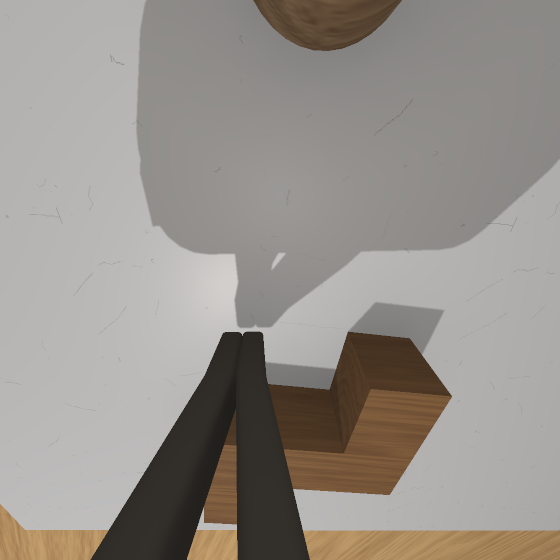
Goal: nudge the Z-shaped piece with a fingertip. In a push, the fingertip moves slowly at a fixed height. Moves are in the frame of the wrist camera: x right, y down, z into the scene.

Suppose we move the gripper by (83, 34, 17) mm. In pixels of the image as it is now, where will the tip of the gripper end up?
(426, 409)

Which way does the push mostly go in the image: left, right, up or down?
right

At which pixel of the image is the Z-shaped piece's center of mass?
(301, 435)

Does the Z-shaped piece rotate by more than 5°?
Yes

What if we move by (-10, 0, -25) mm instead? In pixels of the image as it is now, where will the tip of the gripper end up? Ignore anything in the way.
(198, 369)
